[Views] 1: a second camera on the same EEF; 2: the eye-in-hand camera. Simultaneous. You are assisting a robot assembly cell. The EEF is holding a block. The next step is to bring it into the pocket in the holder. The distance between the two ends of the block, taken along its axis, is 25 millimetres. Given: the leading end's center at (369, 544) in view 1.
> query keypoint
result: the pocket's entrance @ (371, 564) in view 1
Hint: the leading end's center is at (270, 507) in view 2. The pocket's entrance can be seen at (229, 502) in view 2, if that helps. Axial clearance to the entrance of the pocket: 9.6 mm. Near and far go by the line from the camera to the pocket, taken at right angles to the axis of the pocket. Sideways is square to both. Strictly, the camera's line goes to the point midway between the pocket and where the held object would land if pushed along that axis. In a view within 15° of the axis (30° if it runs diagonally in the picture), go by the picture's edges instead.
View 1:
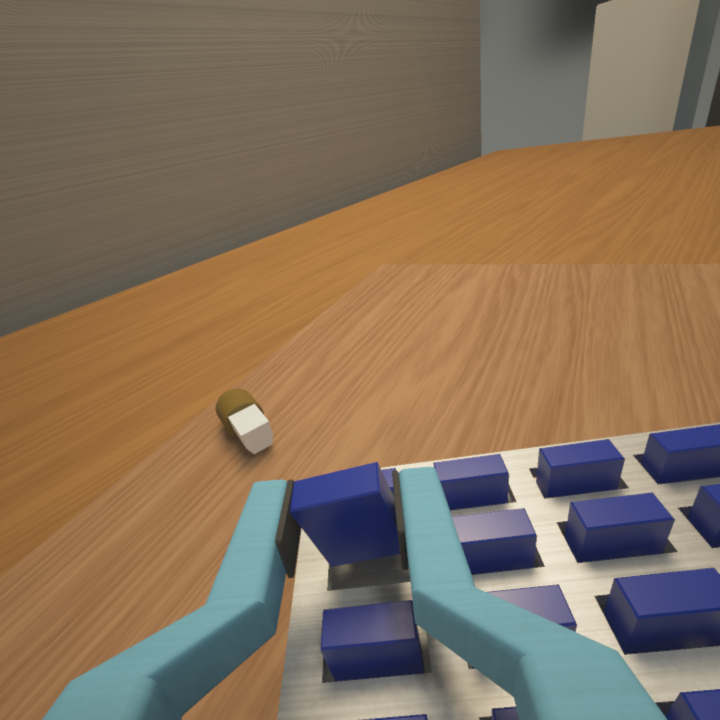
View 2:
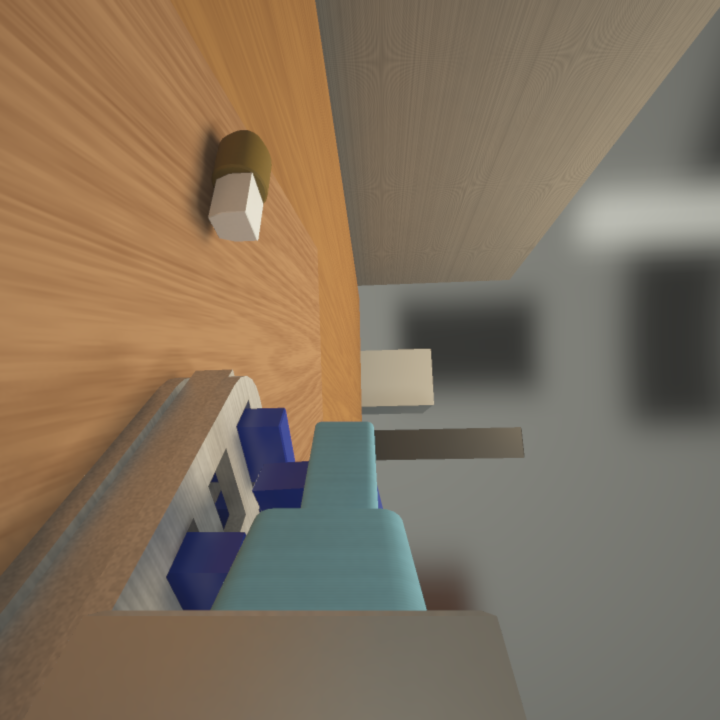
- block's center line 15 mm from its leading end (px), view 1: (349, 511)
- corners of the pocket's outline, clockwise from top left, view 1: (329, 549), (412, 539), (418, 581), (327, 591)
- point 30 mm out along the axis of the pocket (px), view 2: (359, 500)
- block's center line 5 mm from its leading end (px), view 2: (290, 506)
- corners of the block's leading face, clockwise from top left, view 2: (262, 466), (286, 521), (278, 546), (251, 490)
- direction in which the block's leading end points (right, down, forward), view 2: [-0.97, 0.12, 0.19]
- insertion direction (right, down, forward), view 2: [-1.00, 0.03, 0.05]
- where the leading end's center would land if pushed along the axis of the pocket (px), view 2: (229, 507)
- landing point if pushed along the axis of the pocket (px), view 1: (375, 567)
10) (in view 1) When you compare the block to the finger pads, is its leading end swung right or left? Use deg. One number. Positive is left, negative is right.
-11
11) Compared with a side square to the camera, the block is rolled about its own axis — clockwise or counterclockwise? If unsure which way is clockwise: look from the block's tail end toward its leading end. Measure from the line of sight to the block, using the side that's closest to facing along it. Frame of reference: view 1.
clockwise
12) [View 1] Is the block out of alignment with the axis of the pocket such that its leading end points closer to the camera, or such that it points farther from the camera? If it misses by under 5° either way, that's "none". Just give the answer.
none
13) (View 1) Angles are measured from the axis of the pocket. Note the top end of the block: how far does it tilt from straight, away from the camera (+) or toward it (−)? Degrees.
-3°
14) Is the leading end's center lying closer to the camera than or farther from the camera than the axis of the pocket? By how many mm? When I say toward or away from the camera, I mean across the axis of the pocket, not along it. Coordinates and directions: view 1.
1 mm closer
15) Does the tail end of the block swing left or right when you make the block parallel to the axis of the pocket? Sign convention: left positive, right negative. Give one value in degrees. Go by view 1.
-9
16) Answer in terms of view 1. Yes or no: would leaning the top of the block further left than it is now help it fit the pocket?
no
